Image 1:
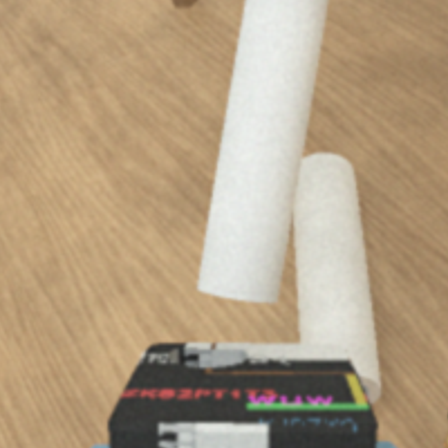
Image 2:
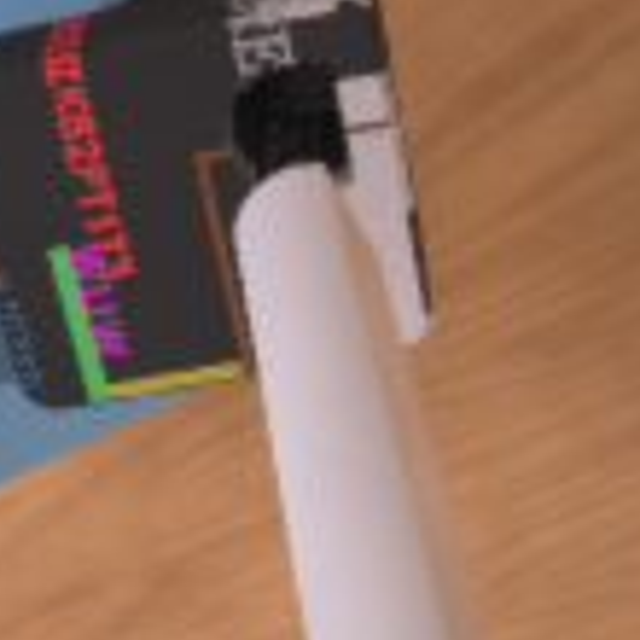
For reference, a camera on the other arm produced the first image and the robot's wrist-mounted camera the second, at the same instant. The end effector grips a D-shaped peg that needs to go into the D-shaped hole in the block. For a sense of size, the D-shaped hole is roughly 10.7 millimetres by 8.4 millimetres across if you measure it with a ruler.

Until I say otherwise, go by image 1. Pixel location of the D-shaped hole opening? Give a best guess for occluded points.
[207, 355]
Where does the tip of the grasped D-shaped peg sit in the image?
[237, 294]
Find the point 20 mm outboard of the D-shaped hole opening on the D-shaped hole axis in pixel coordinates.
[206, 203]
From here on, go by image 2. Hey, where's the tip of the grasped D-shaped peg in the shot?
[312, 229]
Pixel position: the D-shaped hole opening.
[301, 132]
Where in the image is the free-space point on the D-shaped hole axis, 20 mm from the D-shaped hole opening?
[303, 253]
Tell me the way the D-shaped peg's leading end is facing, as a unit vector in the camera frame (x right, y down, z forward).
[-0.15, -0.66, 0.73]
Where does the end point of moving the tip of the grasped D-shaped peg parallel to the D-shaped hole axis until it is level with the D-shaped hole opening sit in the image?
[311, 181]
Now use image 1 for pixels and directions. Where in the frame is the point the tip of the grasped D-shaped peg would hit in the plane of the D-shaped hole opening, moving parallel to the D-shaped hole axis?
[237, 355]
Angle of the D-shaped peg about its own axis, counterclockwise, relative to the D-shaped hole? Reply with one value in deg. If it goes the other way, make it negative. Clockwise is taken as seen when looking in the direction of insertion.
17
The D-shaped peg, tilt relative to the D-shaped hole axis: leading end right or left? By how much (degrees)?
Left, 9 degrees
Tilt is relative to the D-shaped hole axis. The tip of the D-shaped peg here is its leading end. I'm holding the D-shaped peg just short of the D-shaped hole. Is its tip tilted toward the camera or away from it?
Toward the camera.
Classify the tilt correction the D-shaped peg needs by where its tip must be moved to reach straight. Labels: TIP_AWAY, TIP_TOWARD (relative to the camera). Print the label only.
TIP_AWAY
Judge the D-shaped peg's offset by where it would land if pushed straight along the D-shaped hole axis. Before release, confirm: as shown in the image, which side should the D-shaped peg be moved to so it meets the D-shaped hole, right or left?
Left
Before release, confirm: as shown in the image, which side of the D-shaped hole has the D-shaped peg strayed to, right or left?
Right
